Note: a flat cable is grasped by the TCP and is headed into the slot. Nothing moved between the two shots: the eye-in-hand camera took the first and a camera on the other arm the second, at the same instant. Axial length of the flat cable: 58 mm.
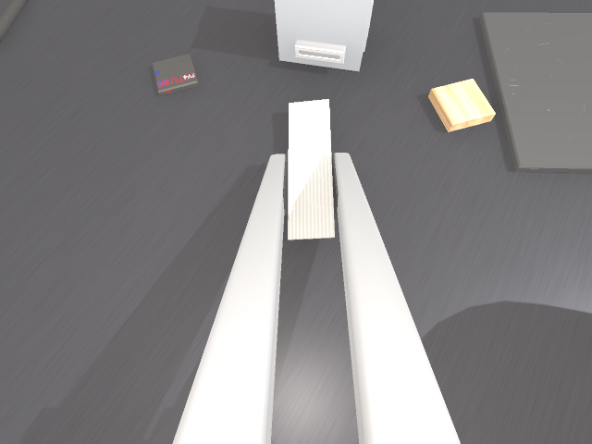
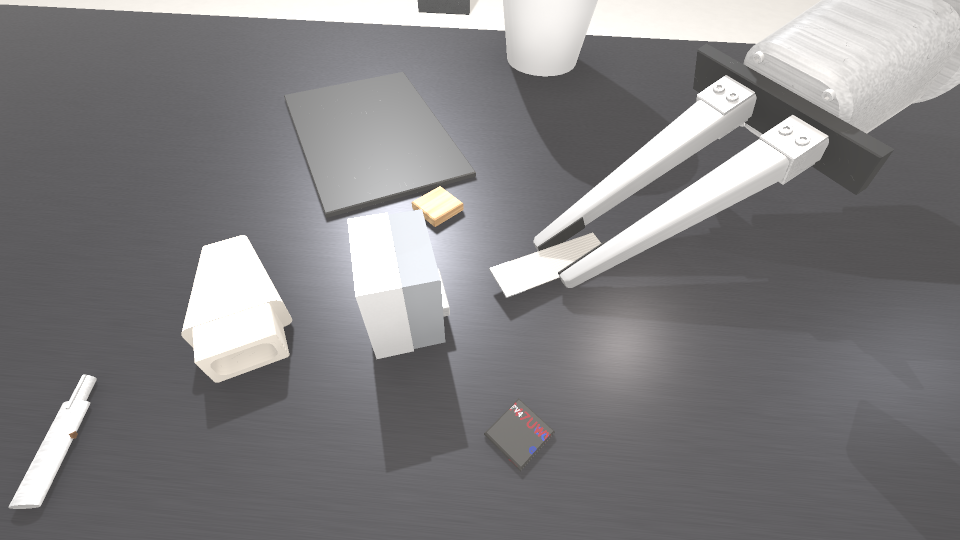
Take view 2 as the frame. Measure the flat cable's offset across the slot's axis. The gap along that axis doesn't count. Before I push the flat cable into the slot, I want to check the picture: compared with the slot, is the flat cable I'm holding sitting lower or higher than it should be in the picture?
lower

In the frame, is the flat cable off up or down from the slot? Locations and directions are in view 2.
down

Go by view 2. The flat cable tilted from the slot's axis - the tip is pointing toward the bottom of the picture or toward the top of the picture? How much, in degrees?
Down, 8°

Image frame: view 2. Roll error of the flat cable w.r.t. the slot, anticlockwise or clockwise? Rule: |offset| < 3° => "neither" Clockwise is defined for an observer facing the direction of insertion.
Anticlockwise

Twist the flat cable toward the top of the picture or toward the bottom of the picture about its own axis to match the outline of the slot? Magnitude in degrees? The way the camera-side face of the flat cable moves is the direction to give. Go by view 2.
Up, 7°

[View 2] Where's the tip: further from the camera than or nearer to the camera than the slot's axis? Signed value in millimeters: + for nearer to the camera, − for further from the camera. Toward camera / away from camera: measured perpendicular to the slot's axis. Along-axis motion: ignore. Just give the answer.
-1.8

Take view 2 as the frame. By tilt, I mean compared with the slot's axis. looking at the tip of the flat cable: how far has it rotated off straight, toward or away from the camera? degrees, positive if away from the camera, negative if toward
-10°

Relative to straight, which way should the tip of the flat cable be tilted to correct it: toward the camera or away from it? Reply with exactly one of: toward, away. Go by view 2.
away

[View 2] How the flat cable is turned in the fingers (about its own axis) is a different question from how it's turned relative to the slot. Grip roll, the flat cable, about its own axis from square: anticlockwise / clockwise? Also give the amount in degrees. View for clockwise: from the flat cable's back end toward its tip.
Anticlockwise, 6°

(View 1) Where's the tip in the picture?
[308, 101]

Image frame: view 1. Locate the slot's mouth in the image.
[319, 55]

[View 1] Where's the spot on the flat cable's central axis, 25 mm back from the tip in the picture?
[309, 155]

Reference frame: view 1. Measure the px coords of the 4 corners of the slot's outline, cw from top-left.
[299, 50], [339, 56], [339, 60], [299, 54]

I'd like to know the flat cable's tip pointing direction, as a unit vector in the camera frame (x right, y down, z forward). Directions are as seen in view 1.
[0.00, -0.93, 0.37]

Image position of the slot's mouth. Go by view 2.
[444, 291]

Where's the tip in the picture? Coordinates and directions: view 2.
[497, 282]

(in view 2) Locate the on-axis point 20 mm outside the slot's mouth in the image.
[489, 282]

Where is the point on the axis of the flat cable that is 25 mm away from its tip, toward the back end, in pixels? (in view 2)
[545, 265]

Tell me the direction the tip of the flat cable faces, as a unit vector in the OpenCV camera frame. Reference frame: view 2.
[-0.89, 0.31, -0.34]

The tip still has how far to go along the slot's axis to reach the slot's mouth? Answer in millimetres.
23.8 mm

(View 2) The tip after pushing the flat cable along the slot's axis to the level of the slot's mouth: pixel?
[444, 293]

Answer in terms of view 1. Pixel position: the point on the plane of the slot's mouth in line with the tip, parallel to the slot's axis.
[320, 59]
